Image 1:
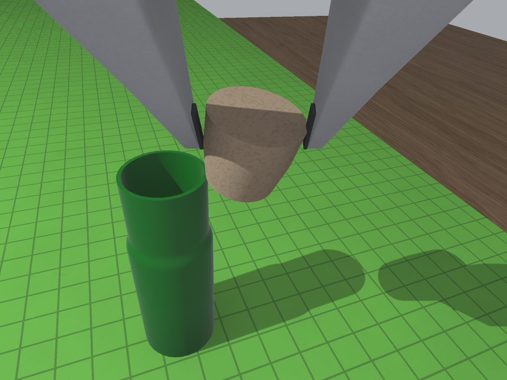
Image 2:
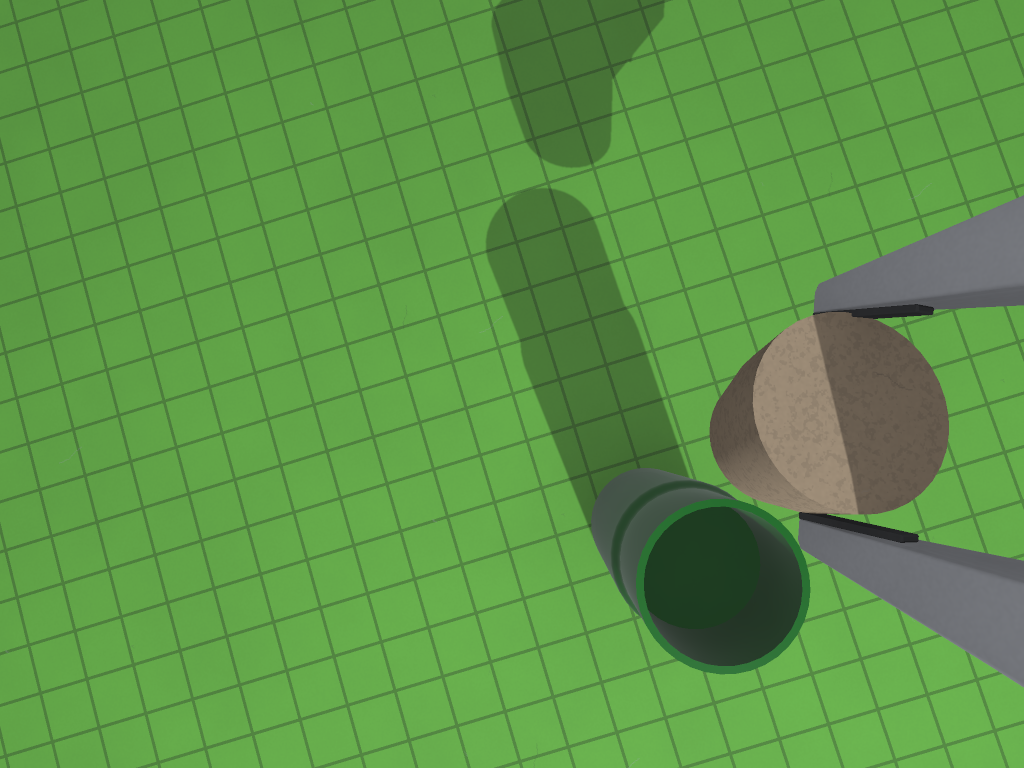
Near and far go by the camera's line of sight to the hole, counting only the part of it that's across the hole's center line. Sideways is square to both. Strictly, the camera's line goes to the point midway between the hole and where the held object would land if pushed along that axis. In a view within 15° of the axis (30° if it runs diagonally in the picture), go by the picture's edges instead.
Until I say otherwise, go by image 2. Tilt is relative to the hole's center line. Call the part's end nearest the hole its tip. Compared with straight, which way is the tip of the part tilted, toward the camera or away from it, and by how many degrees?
Toward the camera, 5°
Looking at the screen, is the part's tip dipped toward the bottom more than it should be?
Yes
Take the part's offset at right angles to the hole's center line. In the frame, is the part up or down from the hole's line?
It's up from the line in the frame.
